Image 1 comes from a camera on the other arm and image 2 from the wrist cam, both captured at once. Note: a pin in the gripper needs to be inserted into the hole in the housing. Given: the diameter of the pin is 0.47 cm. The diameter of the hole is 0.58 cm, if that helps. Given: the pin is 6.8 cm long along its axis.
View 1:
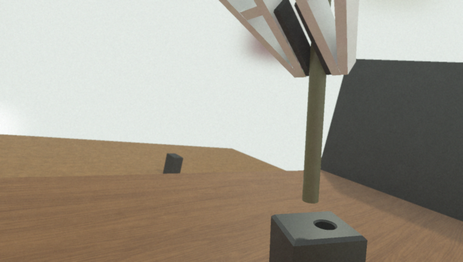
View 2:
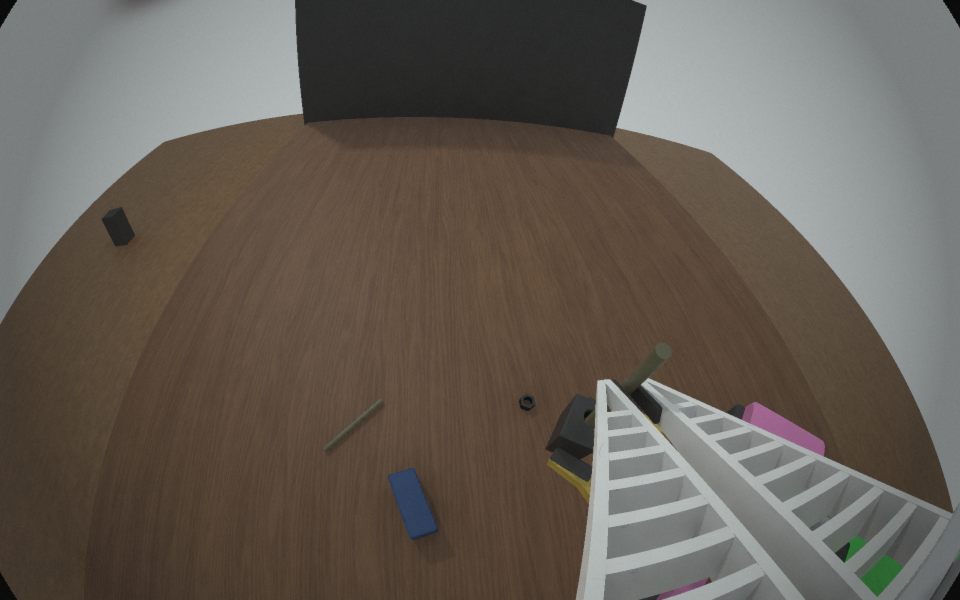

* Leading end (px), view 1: (310, 200)
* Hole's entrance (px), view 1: (325, 224)
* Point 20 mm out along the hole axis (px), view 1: (329, 158)
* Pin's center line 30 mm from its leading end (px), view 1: (316, 97)
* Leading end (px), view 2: (590, 421)
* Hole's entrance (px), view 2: (590, 416)
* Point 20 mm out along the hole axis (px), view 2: (604, 402)
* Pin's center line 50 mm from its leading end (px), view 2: (636, 378)
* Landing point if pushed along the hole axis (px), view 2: (585, 425)
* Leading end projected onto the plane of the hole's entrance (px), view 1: (308, 224)
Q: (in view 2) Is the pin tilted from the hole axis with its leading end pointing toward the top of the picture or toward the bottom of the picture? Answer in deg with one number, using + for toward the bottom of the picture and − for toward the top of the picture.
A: 0
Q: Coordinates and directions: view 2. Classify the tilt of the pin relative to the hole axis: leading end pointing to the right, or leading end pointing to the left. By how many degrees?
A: 0 deg
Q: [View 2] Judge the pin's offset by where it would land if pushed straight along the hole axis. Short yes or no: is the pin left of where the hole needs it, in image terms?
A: Yes
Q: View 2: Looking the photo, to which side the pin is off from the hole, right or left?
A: Left
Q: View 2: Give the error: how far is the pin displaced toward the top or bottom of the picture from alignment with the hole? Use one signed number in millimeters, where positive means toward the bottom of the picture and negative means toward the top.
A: +4.1 mm
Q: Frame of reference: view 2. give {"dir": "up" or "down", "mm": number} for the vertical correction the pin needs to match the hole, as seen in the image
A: {"dir": "up", "mm": 4.1}
